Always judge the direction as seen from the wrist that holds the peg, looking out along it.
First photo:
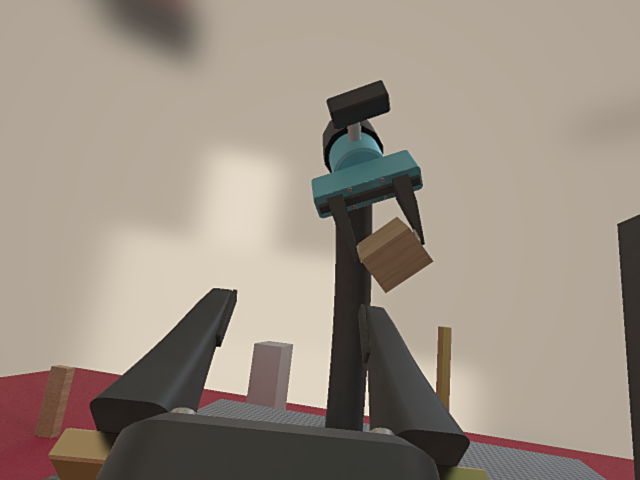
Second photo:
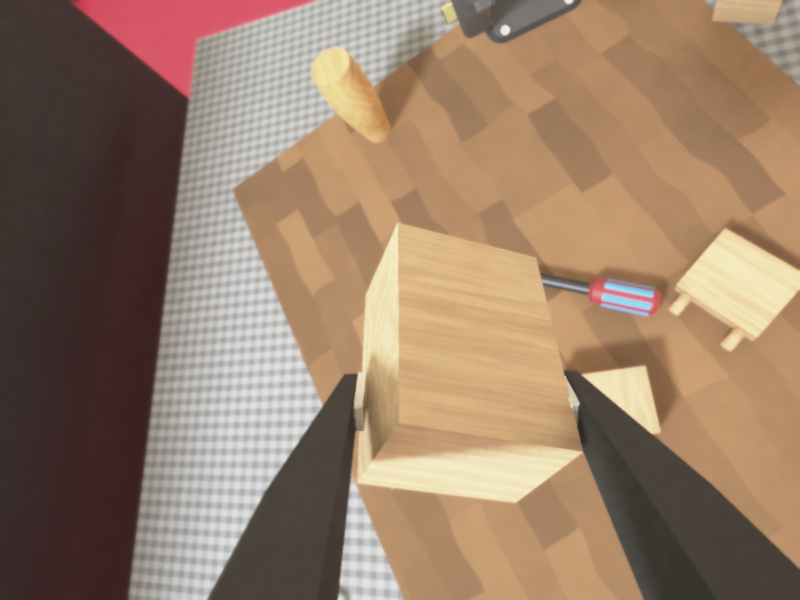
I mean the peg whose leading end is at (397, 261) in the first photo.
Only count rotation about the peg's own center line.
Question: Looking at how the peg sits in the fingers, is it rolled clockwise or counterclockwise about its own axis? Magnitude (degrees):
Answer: Clockwise, 20°
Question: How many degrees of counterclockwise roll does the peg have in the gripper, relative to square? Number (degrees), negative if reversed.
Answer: -20
